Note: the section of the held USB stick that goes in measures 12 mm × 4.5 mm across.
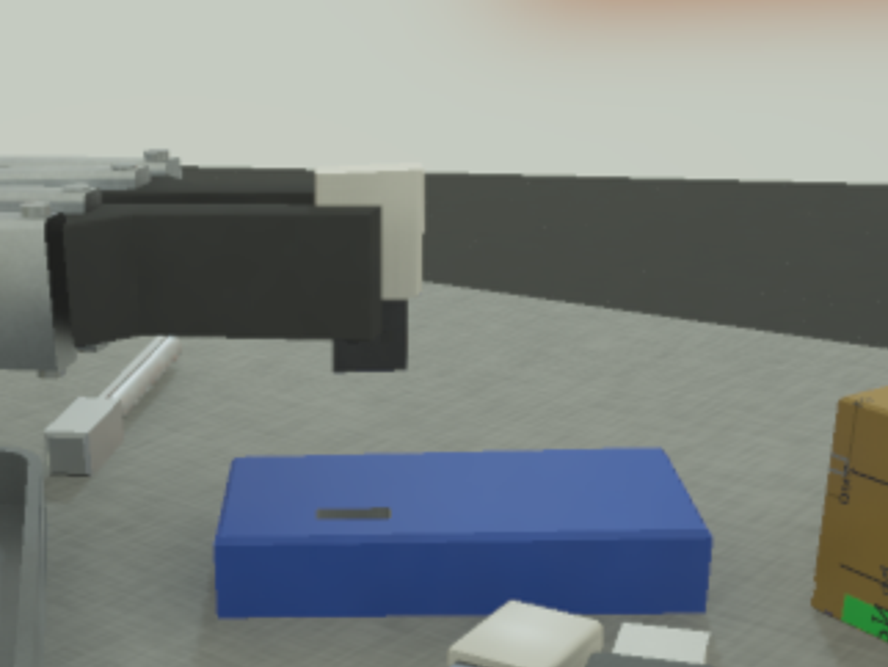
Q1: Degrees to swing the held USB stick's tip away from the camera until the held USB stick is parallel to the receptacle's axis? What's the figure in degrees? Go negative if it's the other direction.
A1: +1
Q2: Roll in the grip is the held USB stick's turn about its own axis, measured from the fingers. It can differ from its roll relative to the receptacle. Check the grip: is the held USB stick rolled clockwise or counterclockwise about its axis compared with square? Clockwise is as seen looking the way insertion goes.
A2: Counterclockwise
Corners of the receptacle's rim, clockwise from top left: [315, 508], [390, 507], [391, 518], [315, 520]
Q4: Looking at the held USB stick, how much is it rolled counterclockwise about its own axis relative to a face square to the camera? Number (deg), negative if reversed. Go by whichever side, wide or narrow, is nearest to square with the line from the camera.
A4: 0
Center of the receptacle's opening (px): [353, 513]
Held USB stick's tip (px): [369, 368]
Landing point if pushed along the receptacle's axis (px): [370, 514]
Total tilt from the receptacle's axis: 1 deg
